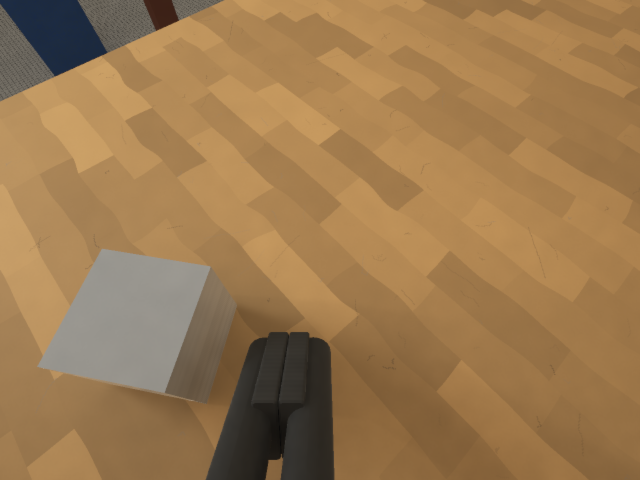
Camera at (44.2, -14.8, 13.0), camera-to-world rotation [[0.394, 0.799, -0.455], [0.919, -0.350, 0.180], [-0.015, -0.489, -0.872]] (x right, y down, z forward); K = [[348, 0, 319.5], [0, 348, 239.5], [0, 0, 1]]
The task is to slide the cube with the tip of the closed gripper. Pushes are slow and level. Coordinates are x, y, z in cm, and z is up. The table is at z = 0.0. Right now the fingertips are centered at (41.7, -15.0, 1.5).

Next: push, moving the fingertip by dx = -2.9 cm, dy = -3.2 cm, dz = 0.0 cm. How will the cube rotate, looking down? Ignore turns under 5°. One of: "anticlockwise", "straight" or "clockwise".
anticlockwise

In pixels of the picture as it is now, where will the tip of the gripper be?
(171, 315)
